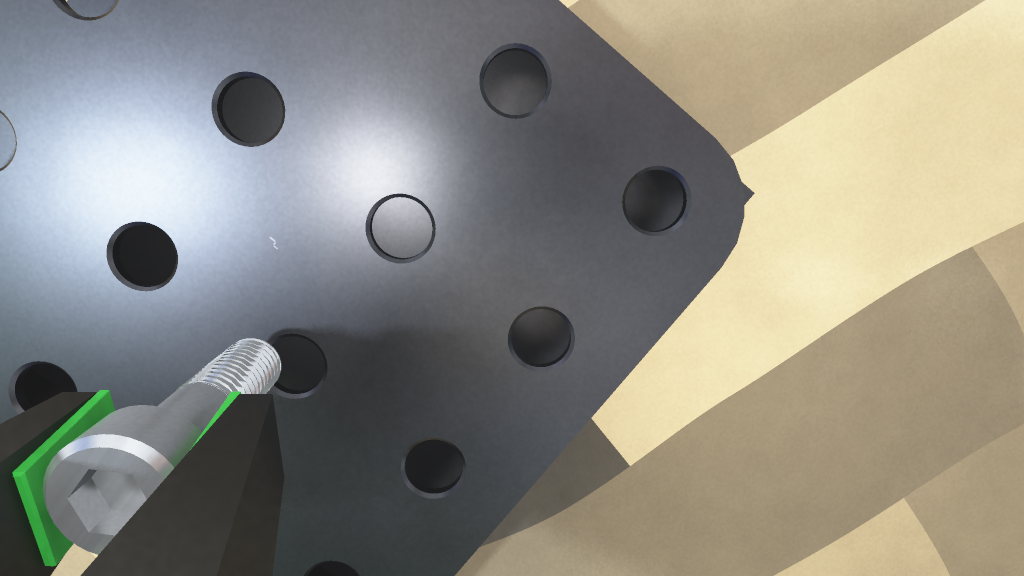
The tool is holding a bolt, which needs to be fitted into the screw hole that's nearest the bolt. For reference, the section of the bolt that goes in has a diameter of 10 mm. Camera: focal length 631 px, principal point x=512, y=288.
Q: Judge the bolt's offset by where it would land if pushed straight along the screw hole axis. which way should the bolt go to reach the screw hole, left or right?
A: right
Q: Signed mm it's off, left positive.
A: 4 mm
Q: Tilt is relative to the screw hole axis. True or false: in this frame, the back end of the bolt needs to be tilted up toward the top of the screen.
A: True
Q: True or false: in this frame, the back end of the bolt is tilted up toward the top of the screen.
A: False
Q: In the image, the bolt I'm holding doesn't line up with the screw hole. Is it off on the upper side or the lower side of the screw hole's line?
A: upper
